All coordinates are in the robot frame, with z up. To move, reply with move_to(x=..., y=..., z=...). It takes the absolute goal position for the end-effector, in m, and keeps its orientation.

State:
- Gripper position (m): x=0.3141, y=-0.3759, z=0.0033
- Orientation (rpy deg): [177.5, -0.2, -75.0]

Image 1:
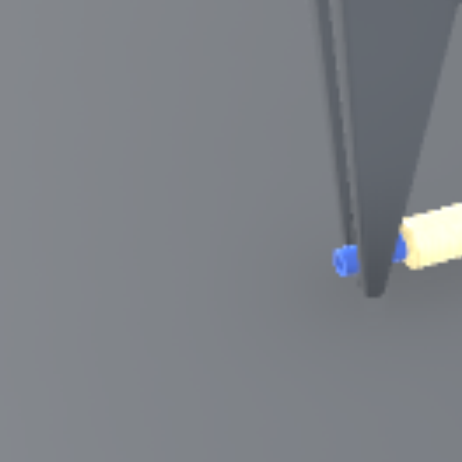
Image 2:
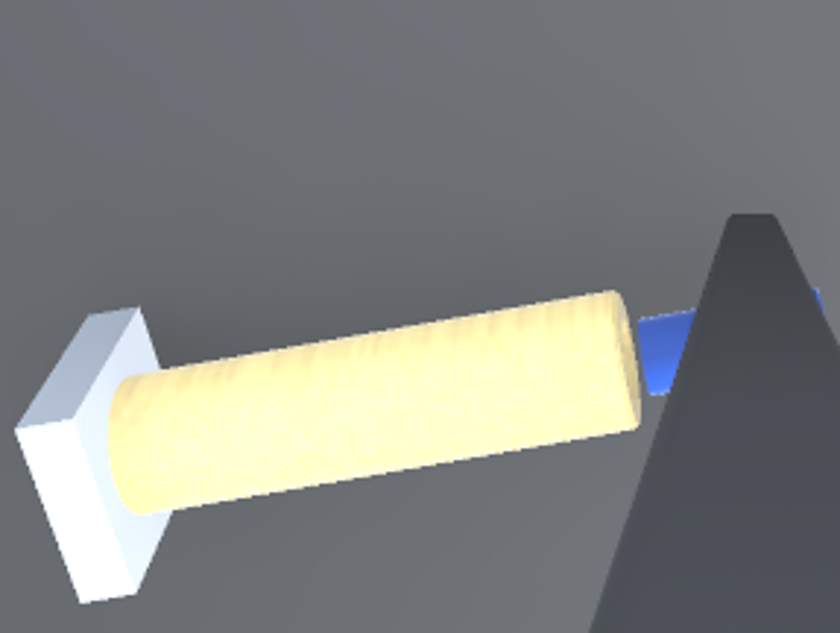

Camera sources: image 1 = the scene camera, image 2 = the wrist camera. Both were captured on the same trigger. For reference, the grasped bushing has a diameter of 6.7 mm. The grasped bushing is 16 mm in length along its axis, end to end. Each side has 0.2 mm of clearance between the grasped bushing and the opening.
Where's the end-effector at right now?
x=0.3141, y=-0.3759, z=0.0033
